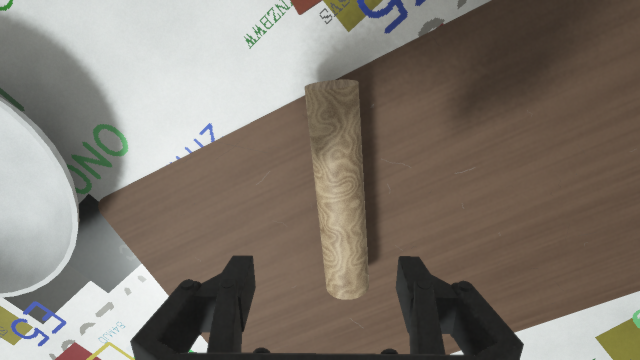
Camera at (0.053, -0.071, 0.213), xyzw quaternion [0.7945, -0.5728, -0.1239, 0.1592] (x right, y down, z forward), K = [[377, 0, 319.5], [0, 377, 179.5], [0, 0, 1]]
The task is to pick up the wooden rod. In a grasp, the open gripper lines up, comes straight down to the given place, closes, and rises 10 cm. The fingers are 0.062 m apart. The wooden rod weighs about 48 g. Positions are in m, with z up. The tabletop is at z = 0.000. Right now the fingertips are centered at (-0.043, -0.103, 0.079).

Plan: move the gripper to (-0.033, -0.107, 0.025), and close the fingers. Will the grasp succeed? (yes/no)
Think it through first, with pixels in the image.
Open fingertips: (282, 200) and (394, 200)
Their height above the table: 0.025 m
Way in: clear.
The fingers overlap it by 0.003 m from their tips.
They meet a corner or a slope.
That's too steep for friction to hold.
Answer: no
